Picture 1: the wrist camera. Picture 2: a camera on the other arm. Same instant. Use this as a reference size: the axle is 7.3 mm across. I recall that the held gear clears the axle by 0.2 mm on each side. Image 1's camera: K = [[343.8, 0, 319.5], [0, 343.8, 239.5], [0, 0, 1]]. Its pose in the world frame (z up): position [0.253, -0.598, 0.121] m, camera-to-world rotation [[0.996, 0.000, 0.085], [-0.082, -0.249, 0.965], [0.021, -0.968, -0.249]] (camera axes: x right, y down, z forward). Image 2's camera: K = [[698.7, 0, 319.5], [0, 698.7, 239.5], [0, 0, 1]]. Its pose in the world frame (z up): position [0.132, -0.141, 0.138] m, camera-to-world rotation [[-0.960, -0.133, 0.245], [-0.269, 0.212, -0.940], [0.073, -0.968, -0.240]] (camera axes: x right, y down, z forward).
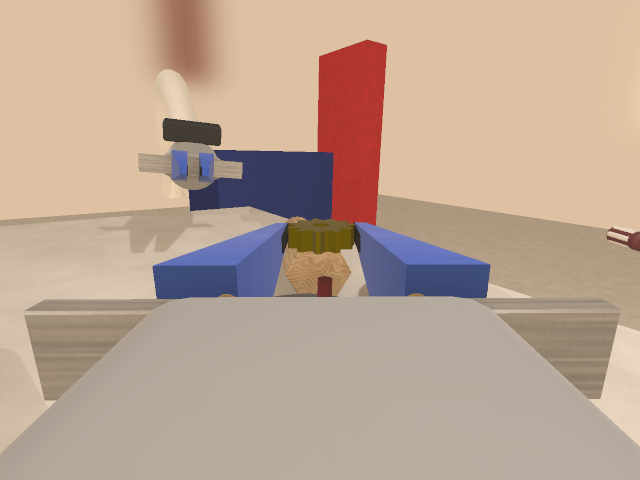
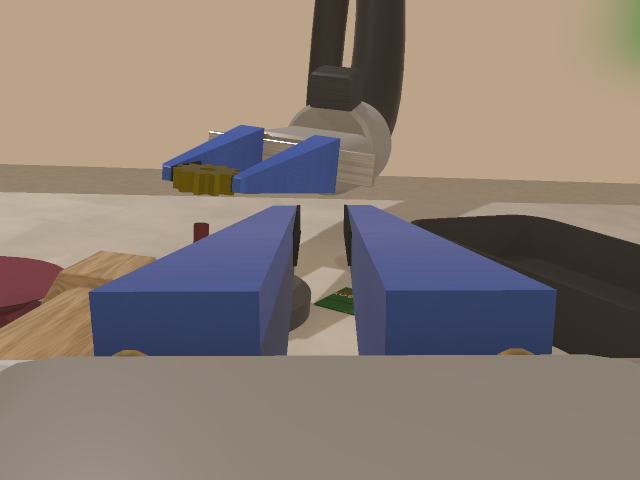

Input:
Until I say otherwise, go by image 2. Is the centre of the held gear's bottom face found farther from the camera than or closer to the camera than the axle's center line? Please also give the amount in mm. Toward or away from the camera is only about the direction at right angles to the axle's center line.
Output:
1 mm closer

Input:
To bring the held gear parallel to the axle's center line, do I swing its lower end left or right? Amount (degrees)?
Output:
1 degree right

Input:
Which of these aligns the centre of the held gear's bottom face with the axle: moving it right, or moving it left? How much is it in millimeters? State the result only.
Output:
2 mm left

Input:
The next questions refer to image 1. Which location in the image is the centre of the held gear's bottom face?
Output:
(321, 244)

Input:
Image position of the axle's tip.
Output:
(324, 278)

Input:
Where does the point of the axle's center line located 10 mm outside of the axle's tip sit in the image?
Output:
(325, 259)

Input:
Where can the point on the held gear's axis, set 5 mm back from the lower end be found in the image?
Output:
(321, 234)

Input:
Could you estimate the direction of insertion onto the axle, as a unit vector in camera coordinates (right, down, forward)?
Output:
[-0.02, 0.97, 0.25]

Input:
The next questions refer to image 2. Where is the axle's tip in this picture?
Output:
(201, 224)

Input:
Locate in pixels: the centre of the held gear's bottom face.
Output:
(206, 189)

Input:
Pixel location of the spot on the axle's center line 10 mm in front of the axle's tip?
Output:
(202, 203)

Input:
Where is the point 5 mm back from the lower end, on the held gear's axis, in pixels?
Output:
(207, 178)

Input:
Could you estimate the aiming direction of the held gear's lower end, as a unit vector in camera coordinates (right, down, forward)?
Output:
[-0.10, 0.96, 0.25]

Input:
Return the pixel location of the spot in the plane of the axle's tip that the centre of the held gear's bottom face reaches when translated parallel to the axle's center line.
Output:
(205, 224)

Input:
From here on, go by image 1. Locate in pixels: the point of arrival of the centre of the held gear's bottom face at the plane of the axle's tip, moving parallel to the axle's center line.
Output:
(320, 278)
